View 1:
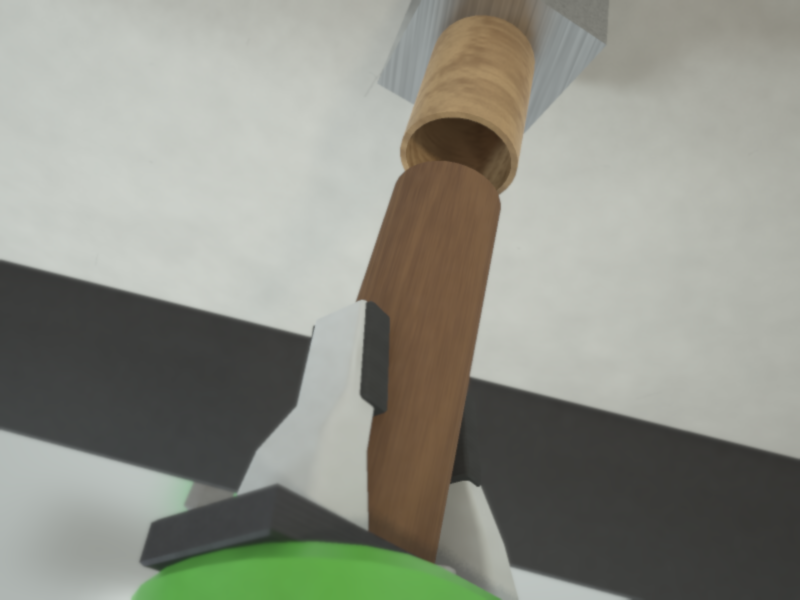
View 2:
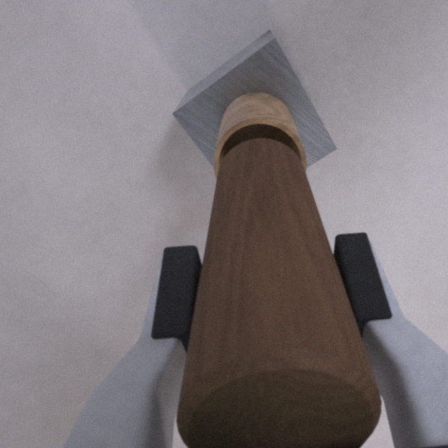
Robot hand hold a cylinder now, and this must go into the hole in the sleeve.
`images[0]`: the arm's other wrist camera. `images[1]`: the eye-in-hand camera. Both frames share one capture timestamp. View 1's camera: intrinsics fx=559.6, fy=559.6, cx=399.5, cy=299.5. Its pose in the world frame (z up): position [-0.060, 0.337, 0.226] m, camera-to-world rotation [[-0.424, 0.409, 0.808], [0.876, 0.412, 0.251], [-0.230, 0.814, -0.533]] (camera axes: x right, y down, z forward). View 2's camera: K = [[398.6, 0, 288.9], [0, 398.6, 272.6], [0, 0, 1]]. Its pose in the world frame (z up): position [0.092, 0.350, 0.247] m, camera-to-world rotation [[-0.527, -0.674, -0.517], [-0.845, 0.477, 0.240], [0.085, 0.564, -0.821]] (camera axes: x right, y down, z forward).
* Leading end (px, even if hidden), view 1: (447, 198)
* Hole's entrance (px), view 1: (457, 161)
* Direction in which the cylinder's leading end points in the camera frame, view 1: [0.23, -0.81, 0.53]
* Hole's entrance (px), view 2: (260, 166)
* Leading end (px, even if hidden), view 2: (261, 181)
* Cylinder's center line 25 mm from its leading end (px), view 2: (264, 213)
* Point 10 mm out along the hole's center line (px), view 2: (261, 176)
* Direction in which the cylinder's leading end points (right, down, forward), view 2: [-0.09, -0.56, 0.82]
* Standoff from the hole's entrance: 15 mm
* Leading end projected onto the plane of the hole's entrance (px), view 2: (260, 166)
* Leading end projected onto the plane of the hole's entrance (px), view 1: (456, 161)
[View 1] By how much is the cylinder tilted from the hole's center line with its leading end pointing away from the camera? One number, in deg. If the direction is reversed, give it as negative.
0
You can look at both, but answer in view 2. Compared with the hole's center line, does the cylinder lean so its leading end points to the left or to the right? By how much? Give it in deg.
0°
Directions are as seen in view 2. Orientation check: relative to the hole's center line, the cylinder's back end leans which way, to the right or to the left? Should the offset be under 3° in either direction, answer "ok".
ok
